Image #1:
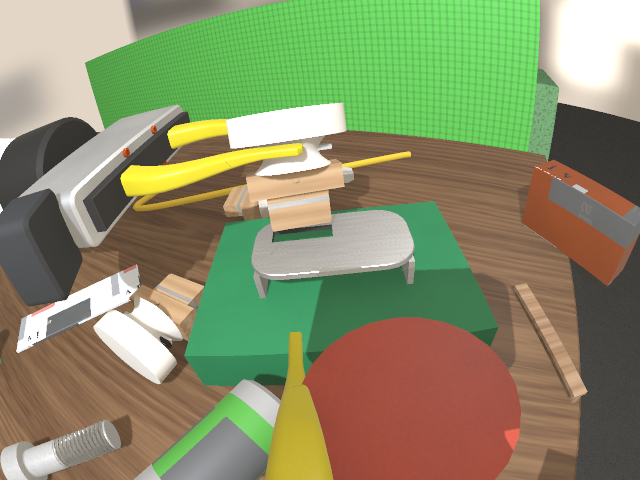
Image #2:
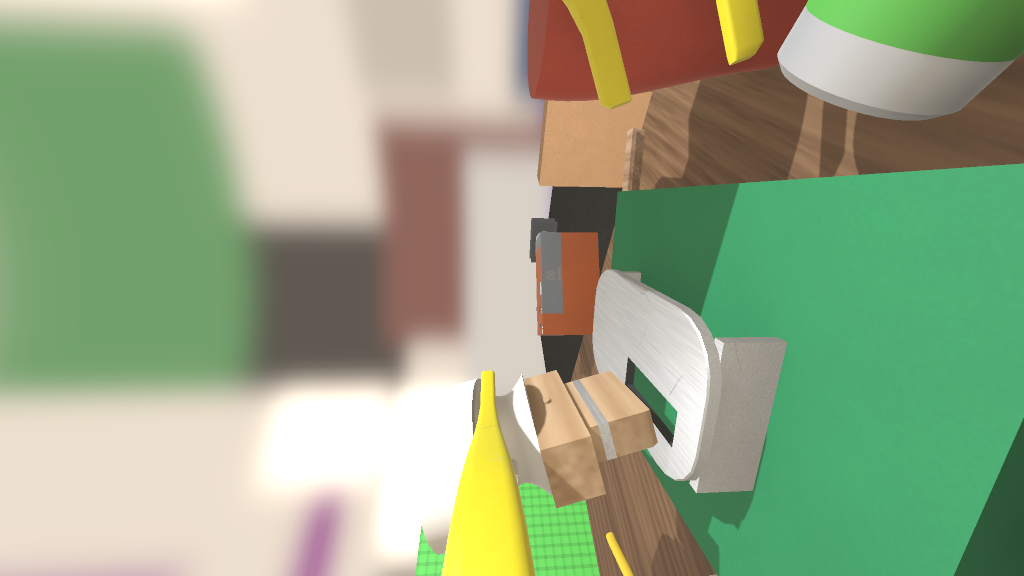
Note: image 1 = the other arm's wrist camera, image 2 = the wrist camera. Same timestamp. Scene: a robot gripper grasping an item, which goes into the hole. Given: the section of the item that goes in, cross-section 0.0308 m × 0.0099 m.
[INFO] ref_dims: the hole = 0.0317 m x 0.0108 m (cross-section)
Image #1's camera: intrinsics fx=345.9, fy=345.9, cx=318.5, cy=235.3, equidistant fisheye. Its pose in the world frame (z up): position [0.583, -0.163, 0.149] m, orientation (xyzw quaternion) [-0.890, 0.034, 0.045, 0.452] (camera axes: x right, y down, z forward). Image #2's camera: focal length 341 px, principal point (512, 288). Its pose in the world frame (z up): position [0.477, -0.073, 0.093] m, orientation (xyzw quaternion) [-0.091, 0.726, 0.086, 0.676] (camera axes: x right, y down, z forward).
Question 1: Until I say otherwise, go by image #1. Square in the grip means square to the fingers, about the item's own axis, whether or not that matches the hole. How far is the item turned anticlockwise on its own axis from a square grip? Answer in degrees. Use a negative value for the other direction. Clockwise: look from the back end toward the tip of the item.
12
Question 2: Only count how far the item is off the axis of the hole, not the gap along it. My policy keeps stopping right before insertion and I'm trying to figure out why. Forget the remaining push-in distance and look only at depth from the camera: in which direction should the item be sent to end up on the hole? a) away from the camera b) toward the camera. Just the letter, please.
b
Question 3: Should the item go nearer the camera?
Yes
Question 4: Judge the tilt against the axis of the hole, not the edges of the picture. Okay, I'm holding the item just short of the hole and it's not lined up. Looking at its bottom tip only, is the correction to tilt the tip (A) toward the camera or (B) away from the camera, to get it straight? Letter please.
B
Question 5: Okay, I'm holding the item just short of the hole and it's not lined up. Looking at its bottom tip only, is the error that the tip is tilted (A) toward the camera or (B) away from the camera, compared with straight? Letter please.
A
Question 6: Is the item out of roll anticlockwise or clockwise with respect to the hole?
anticlockwise
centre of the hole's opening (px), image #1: (302, 233)
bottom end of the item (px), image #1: (301, 224)
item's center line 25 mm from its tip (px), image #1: (294, 177)
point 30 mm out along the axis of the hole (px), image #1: (293, 182)
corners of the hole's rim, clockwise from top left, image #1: (273, 230), (331, 224), (332, 236), (271, 242)
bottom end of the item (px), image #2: (631, 402)
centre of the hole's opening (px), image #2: (646, 396)
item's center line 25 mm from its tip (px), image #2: (552, 425)
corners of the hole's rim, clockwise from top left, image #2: (627, 356), (677, 411), (672, 447), (624, 384)
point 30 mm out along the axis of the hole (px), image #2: (548, 398)
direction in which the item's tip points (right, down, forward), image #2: [0.96, -0.27, 0.02]
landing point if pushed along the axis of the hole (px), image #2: (646, 401)
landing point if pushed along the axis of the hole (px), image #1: (302, 231)
